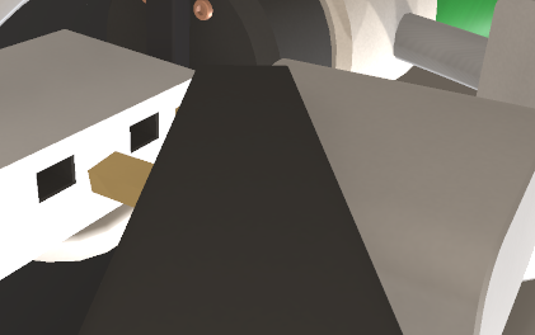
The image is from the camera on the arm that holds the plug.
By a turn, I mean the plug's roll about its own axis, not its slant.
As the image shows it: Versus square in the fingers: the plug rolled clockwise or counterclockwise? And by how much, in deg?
2° counterclockwise
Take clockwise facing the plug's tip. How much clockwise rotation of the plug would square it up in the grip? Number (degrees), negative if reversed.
-2
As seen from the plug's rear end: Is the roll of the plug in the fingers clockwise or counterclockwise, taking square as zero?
Counterclockwise
